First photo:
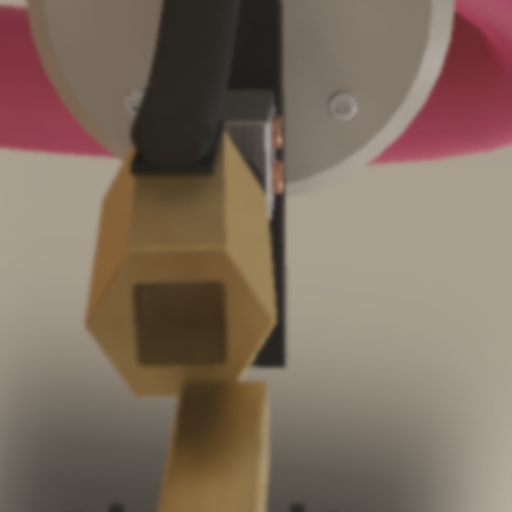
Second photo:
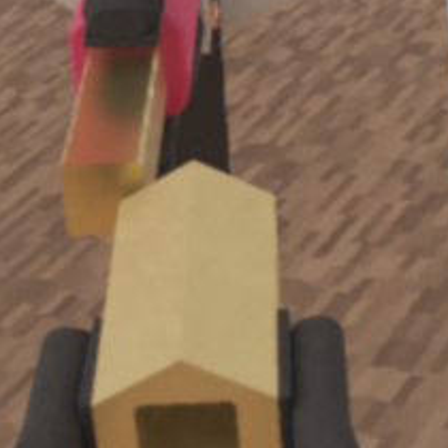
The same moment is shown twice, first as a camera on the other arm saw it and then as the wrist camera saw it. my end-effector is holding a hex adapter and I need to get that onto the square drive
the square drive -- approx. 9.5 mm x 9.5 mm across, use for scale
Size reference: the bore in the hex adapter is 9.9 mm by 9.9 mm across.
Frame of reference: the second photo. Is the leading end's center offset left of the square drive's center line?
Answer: No

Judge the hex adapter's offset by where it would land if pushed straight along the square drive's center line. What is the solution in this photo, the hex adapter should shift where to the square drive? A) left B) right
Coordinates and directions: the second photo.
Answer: A

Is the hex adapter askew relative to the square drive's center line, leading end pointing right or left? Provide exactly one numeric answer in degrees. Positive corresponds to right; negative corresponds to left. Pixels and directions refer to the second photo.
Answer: -1

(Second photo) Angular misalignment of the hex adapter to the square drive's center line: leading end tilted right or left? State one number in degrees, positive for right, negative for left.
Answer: -1

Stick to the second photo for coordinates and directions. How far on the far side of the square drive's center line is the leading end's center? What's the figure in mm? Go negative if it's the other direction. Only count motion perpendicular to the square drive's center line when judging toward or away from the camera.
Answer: 2.2

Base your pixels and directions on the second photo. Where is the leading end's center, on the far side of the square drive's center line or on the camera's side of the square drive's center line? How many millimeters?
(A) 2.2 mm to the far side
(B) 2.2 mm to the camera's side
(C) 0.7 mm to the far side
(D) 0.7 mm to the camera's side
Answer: A

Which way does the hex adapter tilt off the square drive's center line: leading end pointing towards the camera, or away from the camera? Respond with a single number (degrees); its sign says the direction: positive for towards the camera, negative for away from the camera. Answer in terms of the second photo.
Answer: 4

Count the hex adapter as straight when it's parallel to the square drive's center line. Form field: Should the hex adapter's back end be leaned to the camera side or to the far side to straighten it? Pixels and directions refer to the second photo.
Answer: The back end should be leaned 4° to the camera side.
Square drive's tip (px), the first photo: (225, 419)
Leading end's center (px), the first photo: (180, 324)
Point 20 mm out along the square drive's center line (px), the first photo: (234, 338)
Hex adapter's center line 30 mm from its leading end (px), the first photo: (184, 217)
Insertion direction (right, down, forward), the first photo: [0.00, 0.49, -0.87]
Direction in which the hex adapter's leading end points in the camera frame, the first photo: [0.07, 0.49, -0.87]
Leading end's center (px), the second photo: (200, 234)
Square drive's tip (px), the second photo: (104, 199)
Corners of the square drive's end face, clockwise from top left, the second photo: (58, 164), (142, 161), (149, 233), (68, 236)
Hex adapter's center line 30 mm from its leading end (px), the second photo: (191, 400)
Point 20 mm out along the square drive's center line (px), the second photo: (87, 291)
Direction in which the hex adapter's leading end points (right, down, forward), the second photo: [-0.02, -0.57, 0.82]
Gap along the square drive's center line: 1.2 mm
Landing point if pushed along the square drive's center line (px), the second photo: (201, 229)
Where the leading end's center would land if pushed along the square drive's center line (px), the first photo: (179, 329)

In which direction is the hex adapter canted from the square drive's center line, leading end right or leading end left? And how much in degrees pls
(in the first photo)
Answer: Right, 4 degrees

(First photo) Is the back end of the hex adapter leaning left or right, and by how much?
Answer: Left, 4°
